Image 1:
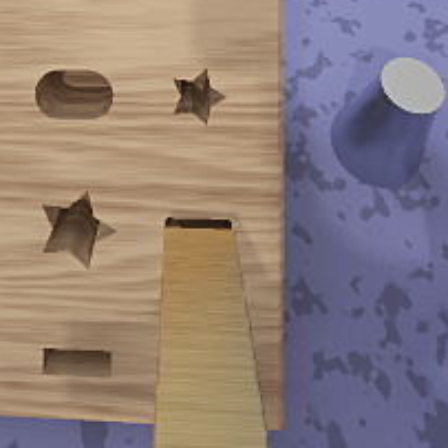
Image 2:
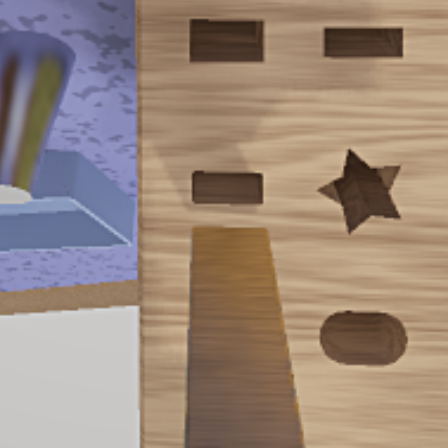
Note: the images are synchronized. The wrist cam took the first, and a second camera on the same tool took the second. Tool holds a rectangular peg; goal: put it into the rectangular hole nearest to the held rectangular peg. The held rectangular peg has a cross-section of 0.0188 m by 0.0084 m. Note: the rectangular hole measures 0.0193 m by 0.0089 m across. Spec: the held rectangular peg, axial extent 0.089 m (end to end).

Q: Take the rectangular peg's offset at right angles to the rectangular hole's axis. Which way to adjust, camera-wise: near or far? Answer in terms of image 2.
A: Near.

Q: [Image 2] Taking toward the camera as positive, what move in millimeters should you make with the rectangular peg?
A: 6.0 mm

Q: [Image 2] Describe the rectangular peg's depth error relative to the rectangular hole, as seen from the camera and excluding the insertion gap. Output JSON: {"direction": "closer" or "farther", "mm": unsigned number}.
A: {"direction": "farther", "mm": 6.0}
